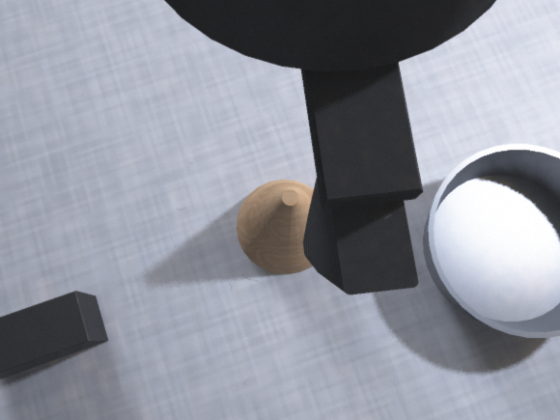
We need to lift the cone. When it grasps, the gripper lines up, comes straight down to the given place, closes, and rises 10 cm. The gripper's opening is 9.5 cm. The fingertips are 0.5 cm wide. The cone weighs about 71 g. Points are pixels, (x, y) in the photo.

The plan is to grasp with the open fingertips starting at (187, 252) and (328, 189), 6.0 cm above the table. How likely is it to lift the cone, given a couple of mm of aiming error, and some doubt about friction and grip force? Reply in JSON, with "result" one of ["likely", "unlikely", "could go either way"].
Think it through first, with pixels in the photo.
Way in: clear.
The fingers overlap it by 2.0 cm from their tips.
Width at the pads: 2.3 cm
Once gripped, the pads press on it about 20° from head-on.
Weight: about 71 g
Center of mass: (286, 219), 0.1 cm horizontally from the middle of where it's gripped
The pads can hold that.
Answer: {"result": "likely"}
